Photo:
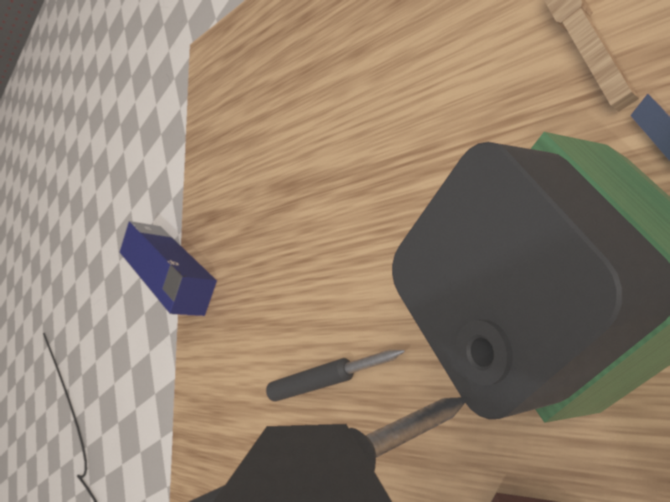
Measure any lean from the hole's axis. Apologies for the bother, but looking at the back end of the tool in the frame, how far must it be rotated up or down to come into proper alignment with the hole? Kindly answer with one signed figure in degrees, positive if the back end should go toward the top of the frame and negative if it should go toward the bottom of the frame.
+9°
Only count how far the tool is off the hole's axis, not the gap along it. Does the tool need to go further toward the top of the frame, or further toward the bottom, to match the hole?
Further toward the top
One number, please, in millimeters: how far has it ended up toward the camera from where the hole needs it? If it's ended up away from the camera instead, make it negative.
-8 mm
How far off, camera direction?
8 mm too far from the camera.
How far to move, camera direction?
8 mm toward the camera.
